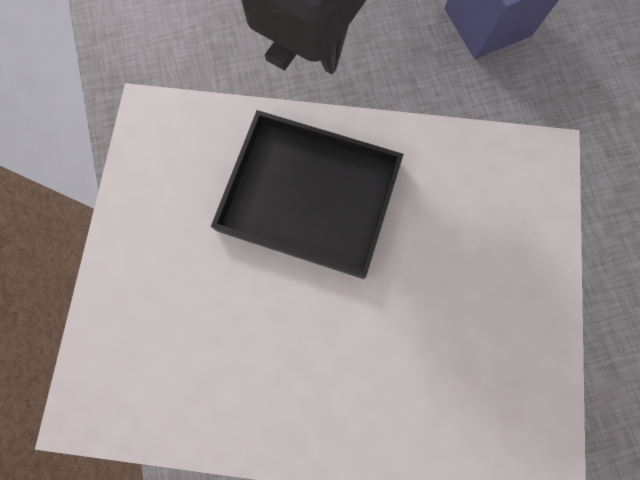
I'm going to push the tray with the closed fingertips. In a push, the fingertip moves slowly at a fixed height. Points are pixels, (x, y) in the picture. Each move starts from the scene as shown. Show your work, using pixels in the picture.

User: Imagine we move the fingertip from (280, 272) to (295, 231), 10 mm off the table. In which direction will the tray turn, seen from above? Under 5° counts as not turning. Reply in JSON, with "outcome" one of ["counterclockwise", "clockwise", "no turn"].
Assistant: Center of mass: (309, 194)
The line of the push goes through the center of mass.
That leaves almost no lever to turn it.
Answer: {"outcome": "no turn"}

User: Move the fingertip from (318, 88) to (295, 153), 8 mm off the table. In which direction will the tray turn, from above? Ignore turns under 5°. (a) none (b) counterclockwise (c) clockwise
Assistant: Center of mass: (309, 194)
Looking along the push, its line passes 24 mm right of the center of mass.
Pushing on the right turns it counterclockwise.
Answer: b

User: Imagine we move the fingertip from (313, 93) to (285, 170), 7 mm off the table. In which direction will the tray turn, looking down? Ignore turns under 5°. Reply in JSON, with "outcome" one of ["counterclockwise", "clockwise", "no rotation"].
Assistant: Center of mass: (309, 194)
Looking along the push, its line passes 27 mm right of the center of mass.
Pushing on the right turns it counterclockwise.
Answer: {"outcome": "counterclockwise"}
